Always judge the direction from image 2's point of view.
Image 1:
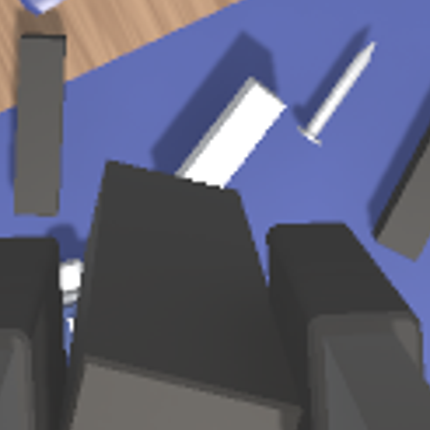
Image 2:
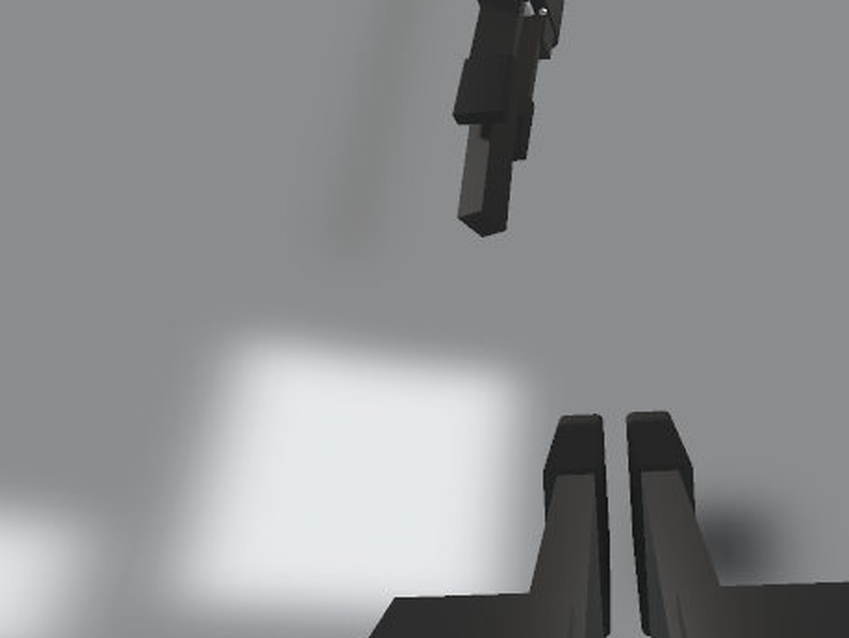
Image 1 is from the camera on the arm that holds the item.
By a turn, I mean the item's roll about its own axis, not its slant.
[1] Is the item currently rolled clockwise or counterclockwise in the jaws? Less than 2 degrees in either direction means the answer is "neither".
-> counterclockwise
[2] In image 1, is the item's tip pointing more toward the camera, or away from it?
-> away
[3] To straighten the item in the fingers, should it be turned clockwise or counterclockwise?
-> clockwise
